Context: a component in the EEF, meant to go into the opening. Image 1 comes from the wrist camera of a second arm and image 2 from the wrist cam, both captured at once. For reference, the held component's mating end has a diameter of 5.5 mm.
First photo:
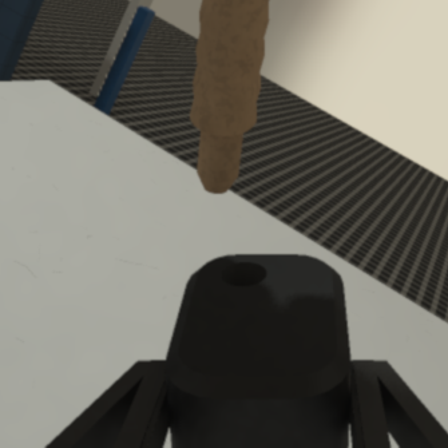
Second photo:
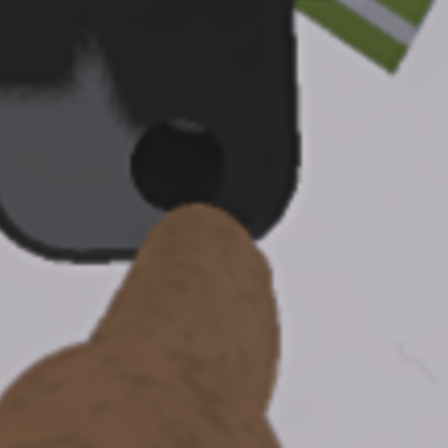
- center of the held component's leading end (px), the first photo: (216, 188)
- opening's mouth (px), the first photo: (244, 273)
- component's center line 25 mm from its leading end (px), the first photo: (235, 2)
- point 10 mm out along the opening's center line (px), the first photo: (241, 207)
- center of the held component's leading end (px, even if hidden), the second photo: (233, 265)
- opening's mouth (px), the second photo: (178, 167)
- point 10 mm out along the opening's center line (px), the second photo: (171, 219)
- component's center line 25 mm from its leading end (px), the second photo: (152, 446)
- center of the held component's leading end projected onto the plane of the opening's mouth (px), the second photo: (236, 201)
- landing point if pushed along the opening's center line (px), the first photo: (219, 264)
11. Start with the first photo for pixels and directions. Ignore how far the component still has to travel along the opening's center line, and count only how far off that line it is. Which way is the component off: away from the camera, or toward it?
away
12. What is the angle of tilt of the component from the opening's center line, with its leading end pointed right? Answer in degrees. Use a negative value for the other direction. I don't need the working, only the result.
-7.8
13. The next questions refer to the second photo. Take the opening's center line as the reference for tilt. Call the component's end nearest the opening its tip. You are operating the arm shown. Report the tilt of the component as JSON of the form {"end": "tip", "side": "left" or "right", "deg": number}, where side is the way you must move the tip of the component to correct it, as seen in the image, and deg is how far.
{"end": "tip", "side": "left", "deg": 8.0}
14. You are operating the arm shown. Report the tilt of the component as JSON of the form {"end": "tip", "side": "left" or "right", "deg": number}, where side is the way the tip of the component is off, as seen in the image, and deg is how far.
{"end": "tip", "side": "right", "deg": 8.0}
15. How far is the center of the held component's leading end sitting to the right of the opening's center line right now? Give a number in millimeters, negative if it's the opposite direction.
3.9
